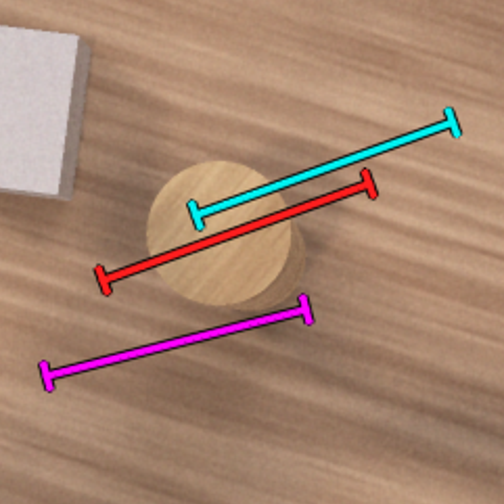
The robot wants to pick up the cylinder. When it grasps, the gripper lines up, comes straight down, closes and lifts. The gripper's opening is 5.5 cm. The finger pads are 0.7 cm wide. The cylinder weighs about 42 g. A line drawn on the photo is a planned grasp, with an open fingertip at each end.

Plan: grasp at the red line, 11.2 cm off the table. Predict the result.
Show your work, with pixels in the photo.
Open fingertips: [102, 280] and [369, 183]
Way in: clear.
The fingers overlap it by 0.5 cm from their tips.
Width at the pads: 2.7 cm
Once gripped, the pads press on it head-on.
Weight: about 42 g
Center of mass: [237, 246], 0.1 cm horizontally from the middle of where it's gripped
The pads can hold that.
Answer: It's held firmly, and lifts cleanly.
